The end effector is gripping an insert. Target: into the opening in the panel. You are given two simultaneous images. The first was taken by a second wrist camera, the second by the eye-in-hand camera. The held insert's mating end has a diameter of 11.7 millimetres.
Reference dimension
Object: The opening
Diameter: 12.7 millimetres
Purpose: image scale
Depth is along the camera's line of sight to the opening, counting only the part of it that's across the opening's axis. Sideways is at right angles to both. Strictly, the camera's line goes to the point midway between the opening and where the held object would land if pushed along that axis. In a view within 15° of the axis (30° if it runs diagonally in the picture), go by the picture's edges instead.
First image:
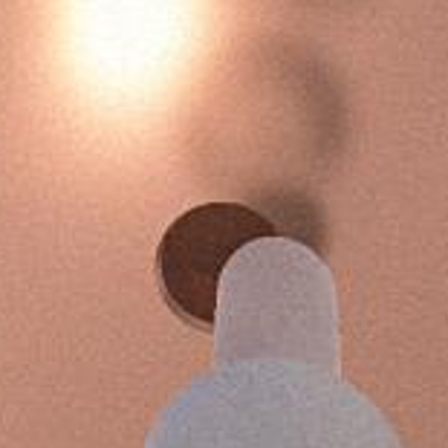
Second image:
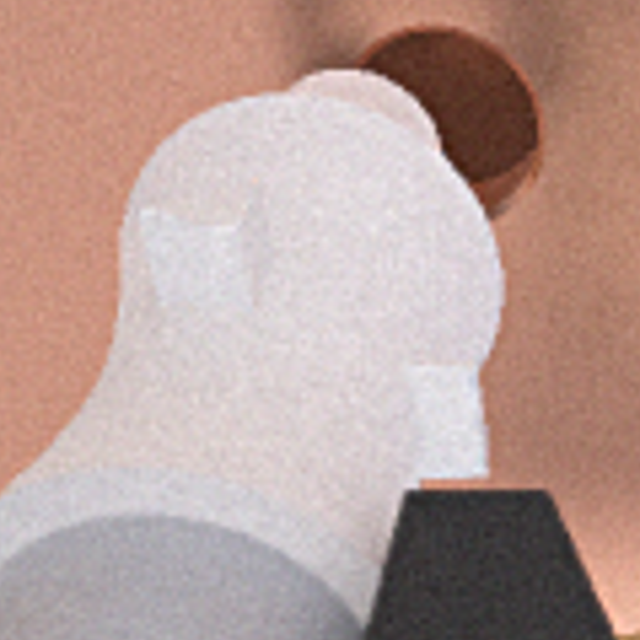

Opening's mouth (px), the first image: (222,268)
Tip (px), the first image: (277,291)
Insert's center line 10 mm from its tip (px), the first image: (275,387)
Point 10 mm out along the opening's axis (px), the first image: (221,359)
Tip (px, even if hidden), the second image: (354,154)
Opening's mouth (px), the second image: (442,129)
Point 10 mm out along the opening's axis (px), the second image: (419,190)
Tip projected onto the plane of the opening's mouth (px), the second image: (363,135)
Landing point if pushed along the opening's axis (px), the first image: (275,264)

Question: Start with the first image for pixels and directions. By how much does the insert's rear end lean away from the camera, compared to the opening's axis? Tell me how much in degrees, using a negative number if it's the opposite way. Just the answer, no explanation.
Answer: 0

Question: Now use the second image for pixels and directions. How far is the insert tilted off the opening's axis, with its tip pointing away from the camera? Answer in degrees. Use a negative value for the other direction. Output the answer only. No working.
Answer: 1

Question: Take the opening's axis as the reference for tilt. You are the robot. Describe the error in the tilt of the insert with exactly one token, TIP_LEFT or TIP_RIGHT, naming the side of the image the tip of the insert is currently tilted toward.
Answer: TIP_LEFT

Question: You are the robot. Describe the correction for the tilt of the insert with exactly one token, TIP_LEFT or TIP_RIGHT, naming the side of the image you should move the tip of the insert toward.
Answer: TIP_RIGHT
